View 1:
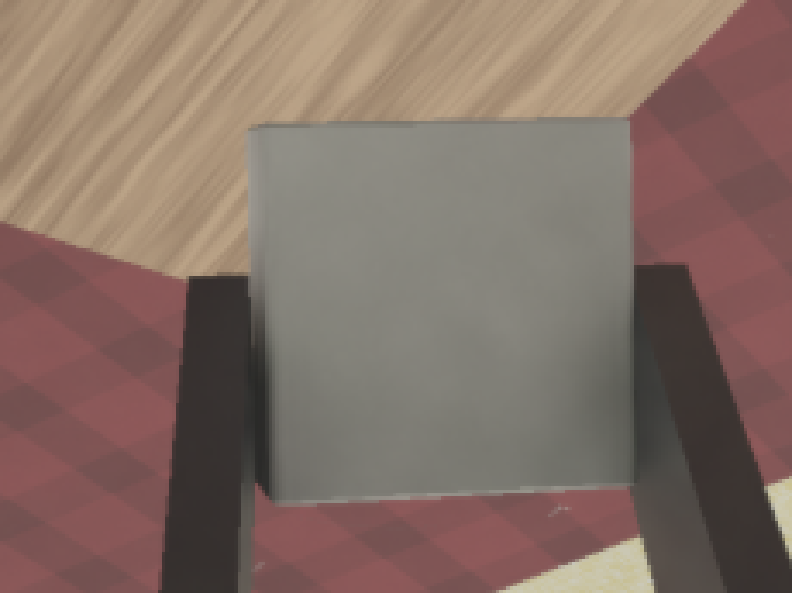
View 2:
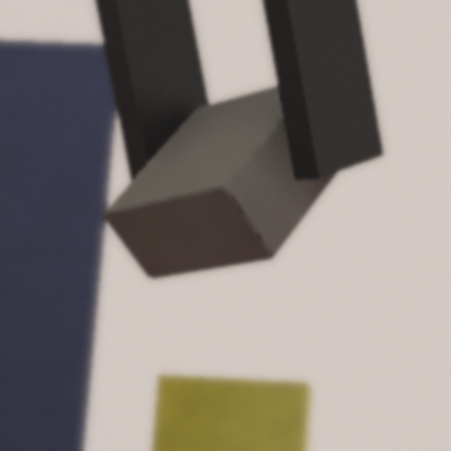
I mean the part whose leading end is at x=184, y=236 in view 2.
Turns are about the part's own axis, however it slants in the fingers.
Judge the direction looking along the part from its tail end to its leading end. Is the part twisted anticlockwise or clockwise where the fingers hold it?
Clockwise
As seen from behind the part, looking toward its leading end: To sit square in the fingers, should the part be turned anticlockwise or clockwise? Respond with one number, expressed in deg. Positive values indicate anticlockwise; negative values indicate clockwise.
7
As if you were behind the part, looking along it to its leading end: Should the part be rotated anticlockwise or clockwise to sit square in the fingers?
Anticlockwise
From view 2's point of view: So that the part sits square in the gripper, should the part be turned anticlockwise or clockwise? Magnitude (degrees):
7 deg clockwise
